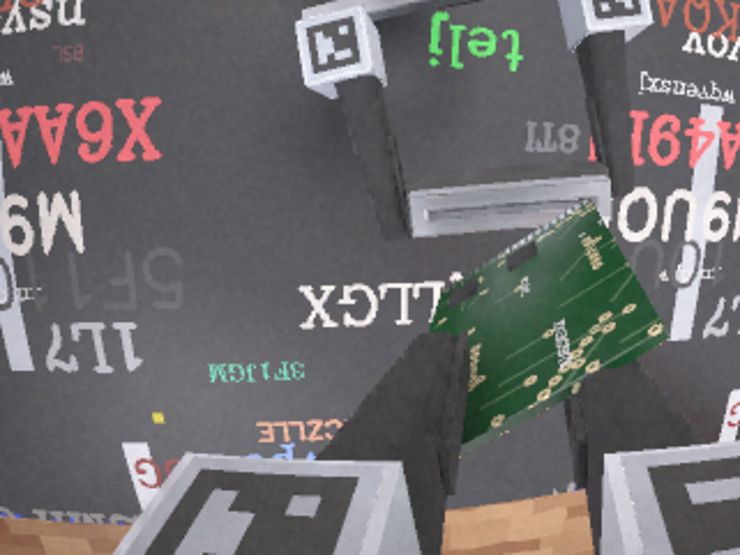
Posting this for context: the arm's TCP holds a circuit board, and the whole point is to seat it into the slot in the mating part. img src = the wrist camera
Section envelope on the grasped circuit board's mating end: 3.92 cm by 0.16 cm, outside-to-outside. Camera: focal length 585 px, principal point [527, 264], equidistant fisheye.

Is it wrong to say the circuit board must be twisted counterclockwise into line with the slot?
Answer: Yes
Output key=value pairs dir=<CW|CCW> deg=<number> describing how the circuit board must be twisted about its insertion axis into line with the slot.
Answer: dir=CW deg=30
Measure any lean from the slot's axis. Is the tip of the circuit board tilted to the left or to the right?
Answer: The tip is tilted to the right.
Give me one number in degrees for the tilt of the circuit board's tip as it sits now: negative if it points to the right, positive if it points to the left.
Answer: -5°
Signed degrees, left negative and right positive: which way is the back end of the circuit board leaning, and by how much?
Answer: -5°
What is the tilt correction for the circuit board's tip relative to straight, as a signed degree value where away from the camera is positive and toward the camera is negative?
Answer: -2°
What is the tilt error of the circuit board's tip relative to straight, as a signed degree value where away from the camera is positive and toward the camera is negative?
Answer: +2°
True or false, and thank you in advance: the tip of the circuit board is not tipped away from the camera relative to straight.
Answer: False
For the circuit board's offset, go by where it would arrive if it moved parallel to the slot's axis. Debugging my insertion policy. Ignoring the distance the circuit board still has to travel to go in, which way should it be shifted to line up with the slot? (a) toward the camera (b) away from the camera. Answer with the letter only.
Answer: a
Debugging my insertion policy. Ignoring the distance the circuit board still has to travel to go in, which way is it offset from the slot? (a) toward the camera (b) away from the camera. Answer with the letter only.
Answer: b
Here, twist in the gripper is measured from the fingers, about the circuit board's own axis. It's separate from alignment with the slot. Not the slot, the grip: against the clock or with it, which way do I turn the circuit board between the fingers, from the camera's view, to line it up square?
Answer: with
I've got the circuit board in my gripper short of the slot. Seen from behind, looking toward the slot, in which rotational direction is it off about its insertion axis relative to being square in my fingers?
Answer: Counter-clockwise
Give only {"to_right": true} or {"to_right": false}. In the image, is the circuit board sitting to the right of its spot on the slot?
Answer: {"to_right": false}
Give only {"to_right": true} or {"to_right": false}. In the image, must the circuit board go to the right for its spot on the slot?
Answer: {"to_right": true}
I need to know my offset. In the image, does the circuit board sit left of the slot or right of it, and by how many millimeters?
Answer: Left of it, 2.4 mm
